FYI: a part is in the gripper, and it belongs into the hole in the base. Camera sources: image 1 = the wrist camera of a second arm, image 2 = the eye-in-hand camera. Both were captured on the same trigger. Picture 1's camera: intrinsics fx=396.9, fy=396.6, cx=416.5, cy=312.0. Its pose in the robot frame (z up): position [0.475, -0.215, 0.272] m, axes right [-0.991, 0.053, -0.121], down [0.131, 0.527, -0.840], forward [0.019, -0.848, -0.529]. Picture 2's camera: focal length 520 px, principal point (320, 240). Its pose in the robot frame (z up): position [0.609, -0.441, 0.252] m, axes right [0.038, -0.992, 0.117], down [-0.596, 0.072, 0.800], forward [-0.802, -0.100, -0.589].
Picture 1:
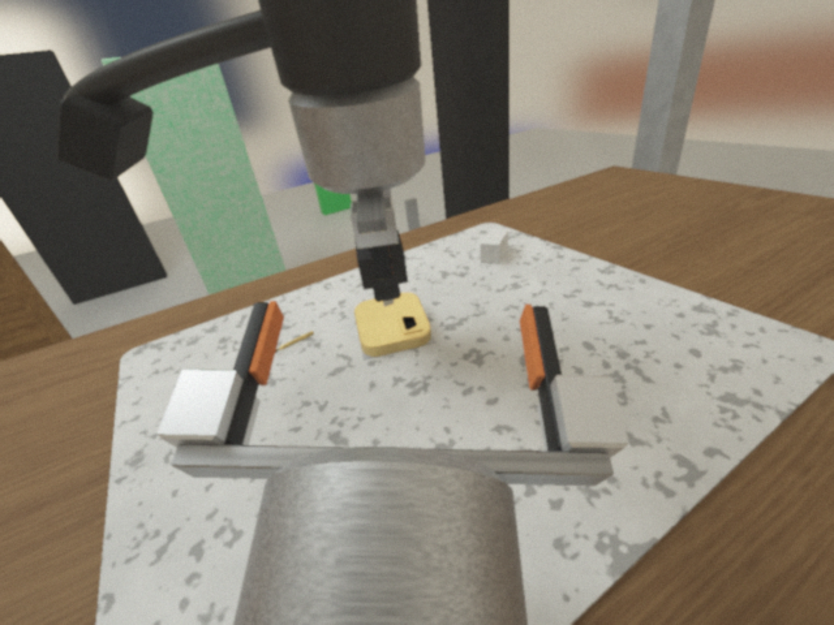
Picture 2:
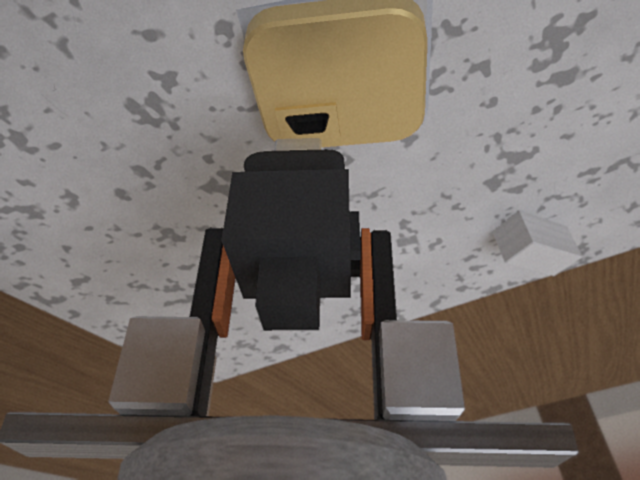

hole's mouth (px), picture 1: (409, 322)
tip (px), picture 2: (299, 147)
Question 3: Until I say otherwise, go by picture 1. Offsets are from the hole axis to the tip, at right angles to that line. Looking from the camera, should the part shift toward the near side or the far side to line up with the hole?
Far side
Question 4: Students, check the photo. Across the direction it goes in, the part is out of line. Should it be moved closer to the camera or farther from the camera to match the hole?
Farther
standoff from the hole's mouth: 0.0240 m
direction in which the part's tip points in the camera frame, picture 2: [0.02, -0.82, 0.58]
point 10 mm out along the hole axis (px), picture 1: (408, 311)
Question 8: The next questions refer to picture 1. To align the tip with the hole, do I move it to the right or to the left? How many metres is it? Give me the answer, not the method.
right, 0.0126 m
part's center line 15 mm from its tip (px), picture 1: (385, 282)
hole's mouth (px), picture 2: (308, 124)
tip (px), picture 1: (388, 300)
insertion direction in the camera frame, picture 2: [0.02, -0.82, 0.58]
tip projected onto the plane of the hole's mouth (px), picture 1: (392, 326)
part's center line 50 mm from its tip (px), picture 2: (290, 291)
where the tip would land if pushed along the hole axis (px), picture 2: (302, 95)
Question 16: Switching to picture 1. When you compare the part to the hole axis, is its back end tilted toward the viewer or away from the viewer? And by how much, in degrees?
0.0°
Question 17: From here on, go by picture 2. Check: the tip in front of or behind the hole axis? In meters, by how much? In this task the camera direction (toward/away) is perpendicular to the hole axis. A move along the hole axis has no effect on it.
in front, 0.0124 m
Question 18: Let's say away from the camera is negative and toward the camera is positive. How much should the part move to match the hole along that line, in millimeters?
-12.4 mm
